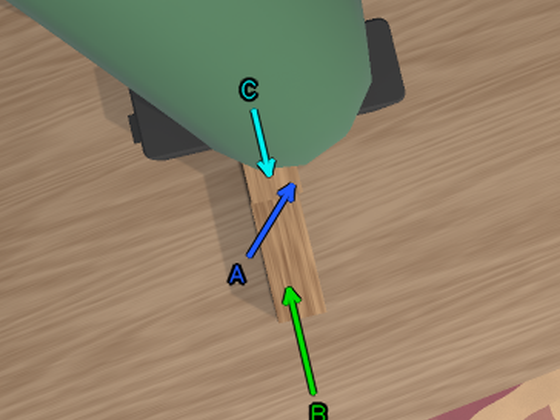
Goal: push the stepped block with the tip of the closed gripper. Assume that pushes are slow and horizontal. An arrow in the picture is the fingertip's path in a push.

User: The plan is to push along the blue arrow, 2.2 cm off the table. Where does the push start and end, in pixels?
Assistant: From (249, 255) to (291, 186)

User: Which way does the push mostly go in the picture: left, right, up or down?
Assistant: up

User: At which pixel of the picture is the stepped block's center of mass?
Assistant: (277, 209)

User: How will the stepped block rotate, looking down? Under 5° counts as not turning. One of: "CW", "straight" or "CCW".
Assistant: straight
